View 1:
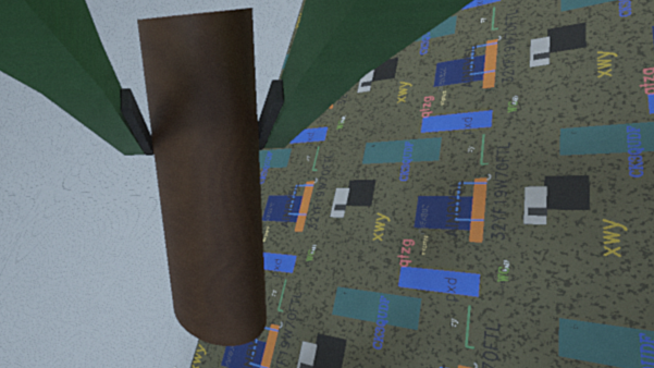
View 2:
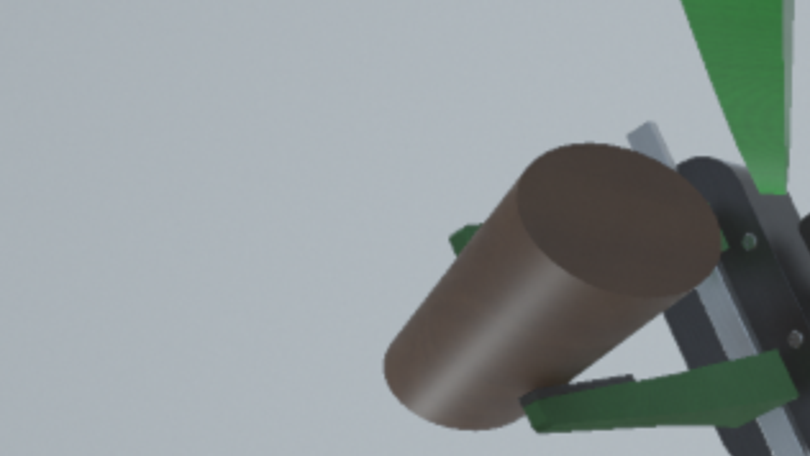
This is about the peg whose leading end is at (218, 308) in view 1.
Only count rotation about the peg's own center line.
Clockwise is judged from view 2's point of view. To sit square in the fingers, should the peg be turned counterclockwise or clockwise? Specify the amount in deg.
26 deg counterclockwise
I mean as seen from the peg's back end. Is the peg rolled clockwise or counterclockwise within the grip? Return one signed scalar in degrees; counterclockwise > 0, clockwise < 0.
26
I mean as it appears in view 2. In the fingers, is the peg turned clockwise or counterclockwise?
Clockwise
